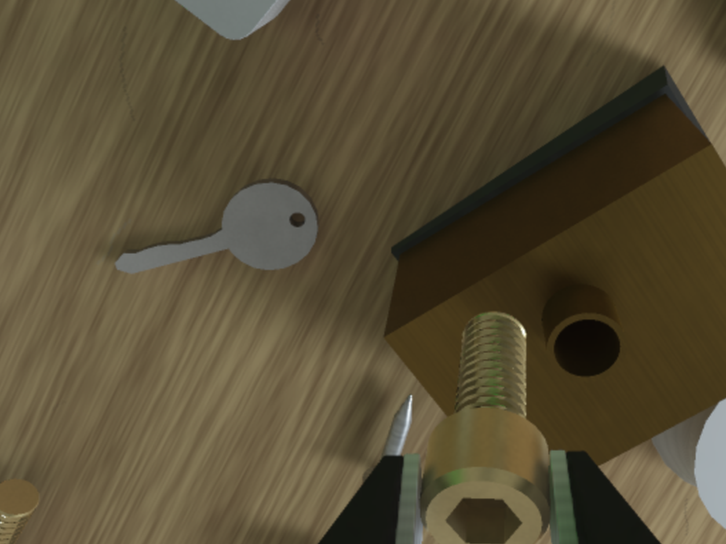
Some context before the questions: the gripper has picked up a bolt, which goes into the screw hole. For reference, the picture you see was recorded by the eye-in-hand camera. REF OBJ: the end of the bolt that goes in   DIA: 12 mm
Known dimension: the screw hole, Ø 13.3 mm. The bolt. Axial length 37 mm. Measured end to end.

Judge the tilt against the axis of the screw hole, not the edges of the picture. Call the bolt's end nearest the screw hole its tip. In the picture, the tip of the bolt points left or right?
right
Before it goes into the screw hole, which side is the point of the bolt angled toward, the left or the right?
It's angled toward the right.
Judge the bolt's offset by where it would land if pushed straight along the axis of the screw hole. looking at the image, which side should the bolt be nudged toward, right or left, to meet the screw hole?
right
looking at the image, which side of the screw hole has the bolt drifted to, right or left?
left
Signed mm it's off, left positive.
17 mm
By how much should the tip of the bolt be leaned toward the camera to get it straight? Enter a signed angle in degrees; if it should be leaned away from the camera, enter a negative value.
-7°
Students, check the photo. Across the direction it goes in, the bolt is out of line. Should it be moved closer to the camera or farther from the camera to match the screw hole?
Farther
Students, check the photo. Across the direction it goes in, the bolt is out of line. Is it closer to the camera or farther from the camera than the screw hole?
Closer
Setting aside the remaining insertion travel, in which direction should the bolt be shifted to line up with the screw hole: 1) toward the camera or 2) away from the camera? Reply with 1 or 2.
2
